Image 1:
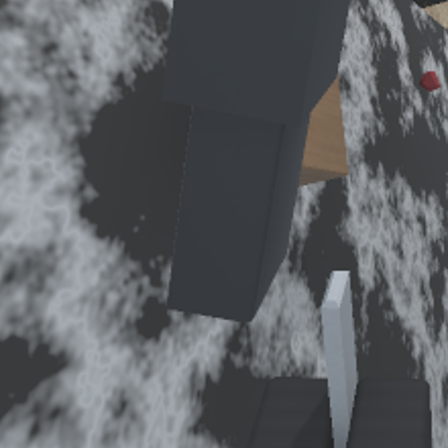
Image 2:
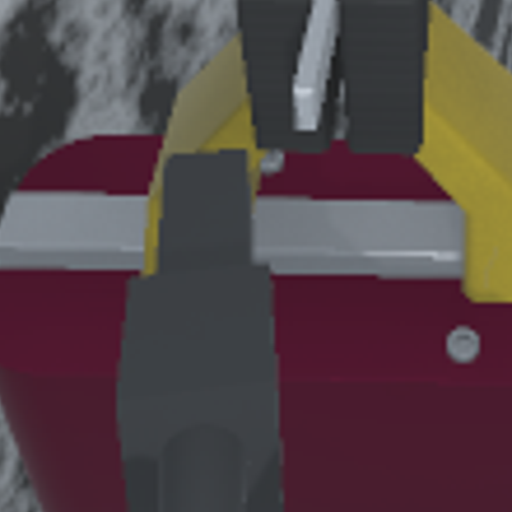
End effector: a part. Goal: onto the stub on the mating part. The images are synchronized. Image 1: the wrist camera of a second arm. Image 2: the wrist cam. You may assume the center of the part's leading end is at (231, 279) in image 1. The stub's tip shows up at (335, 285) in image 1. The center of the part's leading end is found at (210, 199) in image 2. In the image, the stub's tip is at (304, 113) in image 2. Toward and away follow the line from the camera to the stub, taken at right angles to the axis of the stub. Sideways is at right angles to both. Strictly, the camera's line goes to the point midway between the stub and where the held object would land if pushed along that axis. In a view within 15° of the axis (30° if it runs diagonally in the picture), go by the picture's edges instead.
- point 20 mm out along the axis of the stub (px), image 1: (322, 144)
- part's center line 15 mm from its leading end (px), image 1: (251, 152)
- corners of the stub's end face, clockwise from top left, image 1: (335, 270), (343, 270), (335, 300), (326, 300)
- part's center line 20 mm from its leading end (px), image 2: (206, 323)
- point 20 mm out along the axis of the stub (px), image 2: (273, 248)
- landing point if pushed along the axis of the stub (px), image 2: (222, 155)
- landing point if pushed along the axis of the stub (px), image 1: (239, 327)
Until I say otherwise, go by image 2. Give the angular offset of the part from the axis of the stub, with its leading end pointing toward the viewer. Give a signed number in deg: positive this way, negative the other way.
-12
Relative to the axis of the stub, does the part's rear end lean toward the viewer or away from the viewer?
toward
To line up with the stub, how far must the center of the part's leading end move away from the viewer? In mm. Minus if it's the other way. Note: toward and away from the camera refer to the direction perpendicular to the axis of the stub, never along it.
-8.5
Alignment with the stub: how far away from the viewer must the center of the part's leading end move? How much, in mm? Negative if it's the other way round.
-8.5
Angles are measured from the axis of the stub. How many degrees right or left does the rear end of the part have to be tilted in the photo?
9° left.
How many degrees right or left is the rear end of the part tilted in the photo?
9° right.
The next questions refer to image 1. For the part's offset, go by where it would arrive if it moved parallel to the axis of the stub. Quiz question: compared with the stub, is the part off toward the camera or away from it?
Toward it
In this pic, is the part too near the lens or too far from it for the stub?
Too near
